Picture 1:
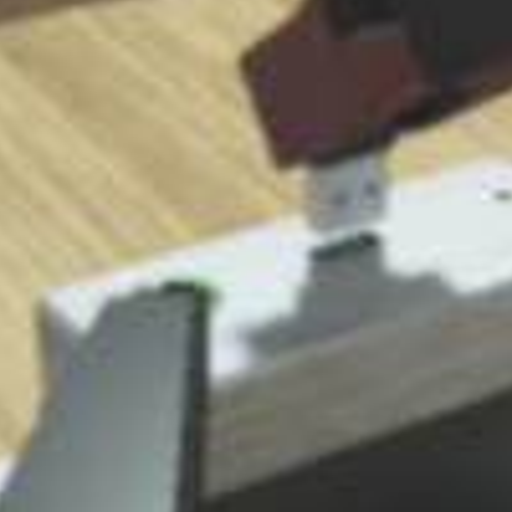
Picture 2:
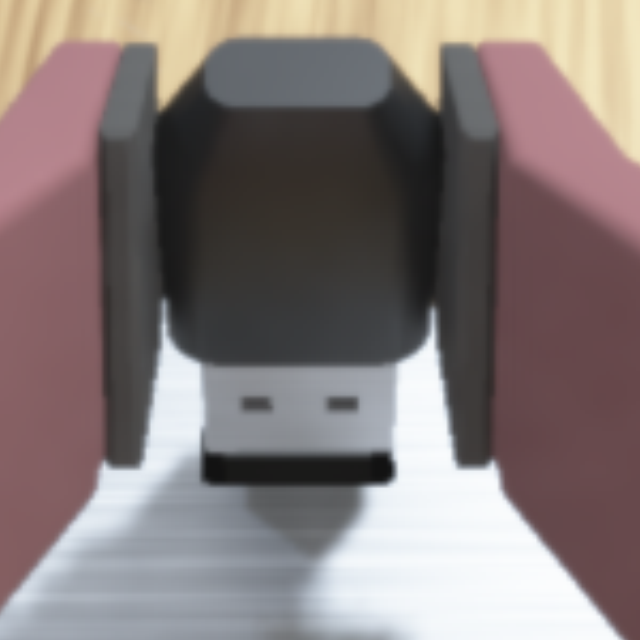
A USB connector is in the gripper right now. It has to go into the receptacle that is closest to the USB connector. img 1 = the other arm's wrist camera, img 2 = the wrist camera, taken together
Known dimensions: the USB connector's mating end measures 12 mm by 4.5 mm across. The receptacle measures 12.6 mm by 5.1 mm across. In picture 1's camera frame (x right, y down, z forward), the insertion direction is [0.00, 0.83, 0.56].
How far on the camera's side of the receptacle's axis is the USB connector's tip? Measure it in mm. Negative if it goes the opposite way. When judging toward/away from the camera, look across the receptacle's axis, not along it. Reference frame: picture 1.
0.0
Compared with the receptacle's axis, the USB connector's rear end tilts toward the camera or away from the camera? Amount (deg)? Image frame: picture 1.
0°
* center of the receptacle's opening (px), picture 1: (346, 245)
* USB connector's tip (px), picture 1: (347, 224)
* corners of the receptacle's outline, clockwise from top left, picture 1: (301, 249), (371, 228), (390, 240), (320, 262)
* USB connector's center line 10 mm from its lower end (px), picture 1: (346, 163)
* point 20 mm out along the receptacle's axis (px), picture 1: (346, 122)
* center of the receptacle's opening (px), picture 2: (298, 451)
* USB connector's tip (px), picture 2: (299, 422)
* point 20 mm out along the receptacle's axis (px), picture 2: (298, 269)
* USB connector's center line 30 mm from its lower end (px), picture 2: (298, 124)
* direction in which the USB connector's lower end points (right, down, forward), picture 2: [0.00, 0.63, 0.77]
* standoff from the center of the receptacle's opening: 3.4 mm
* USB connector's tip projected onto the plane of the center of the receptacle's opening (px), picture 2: (299, 451)
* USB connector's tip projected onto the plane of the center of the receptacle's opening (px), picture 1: (347, 244)
